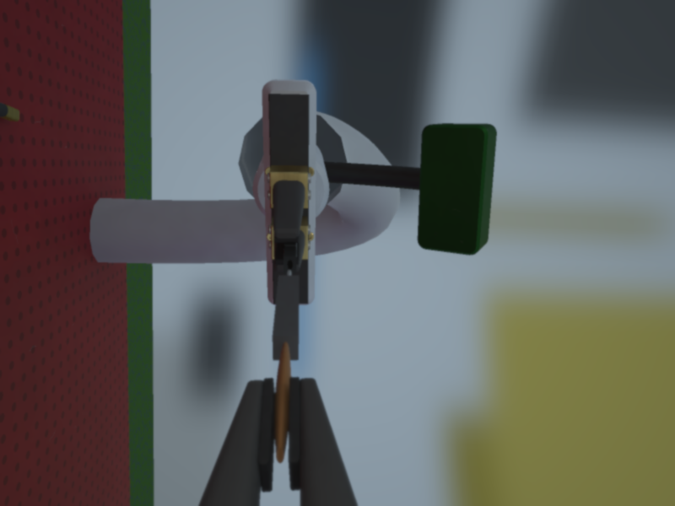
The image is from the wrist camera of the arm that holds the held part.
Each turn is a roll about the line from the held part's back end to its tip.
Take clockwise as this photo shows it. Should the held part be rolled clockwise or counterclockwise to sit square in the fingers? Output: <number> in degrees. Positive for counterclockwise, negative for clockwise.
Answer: 2
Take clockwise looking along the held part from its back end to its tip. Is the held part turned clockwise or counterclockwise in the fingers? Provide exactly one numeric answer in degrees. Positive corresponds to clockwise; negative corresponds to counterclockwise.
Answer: 2
